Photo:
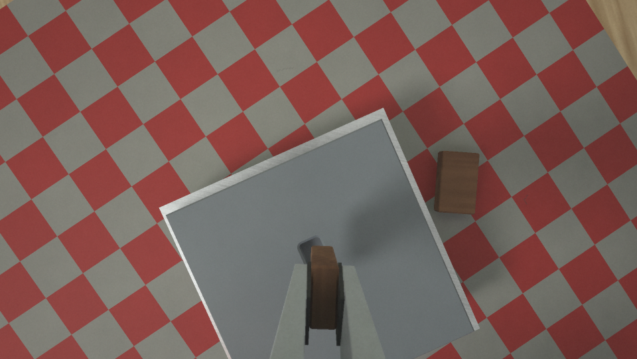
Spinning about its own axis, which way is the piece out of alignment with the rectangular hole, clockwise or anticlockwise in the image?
It's out clockwise.

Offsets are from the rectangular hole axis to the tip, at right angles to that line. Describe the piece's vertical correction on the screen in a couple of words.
Move it down

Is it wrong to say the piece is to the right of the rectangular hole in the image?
No
